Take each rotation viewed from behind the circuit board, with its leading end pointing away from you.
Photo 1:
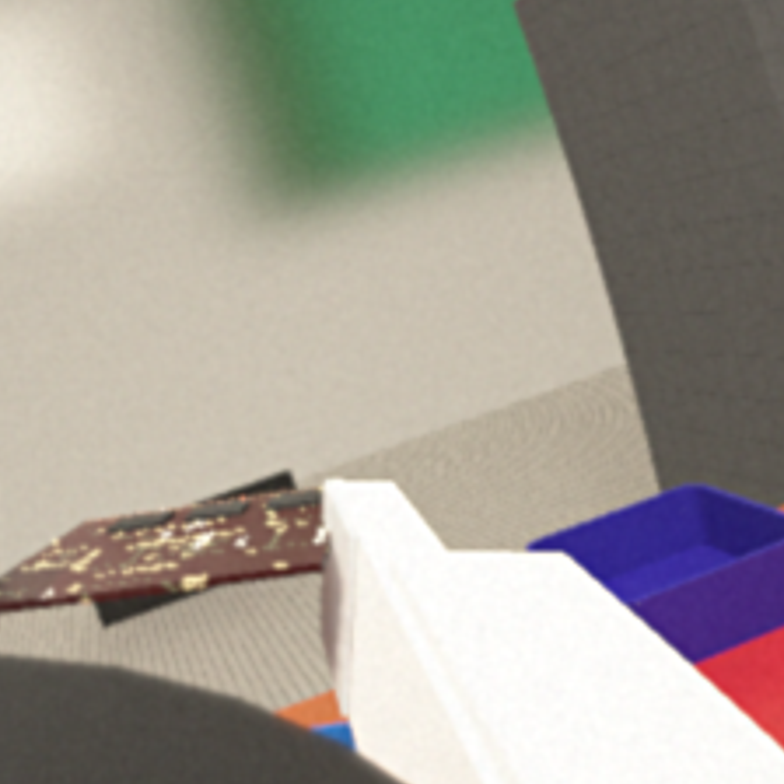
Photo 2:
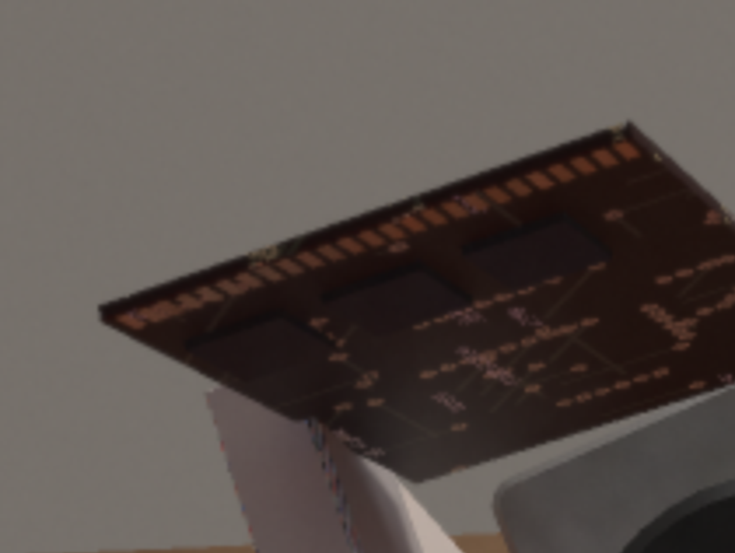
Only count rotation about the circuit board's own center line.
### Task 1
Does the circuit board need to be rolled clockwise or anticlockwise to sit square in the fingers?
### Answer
clockwise
